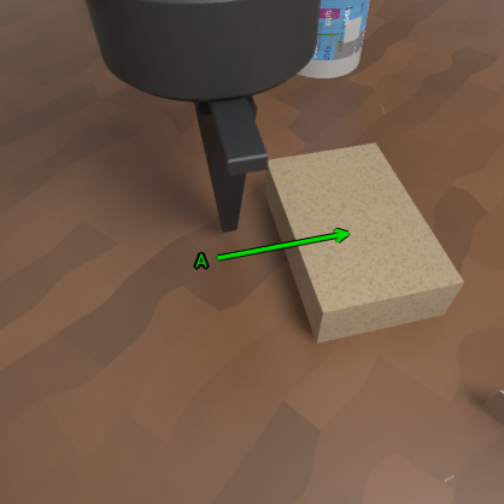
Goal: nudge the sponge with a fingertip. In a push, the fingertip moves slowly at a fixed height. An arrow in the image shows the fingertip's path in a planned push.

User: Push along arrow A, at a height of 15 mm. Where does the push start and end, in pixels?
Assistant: From [218, 257] to [346, 233]

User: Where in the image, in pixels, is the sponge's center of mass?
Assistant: [349, 232]

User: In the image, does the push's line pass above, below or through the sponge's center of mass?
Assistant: Through it

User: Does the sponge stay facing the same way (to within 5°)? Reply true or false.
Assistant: true
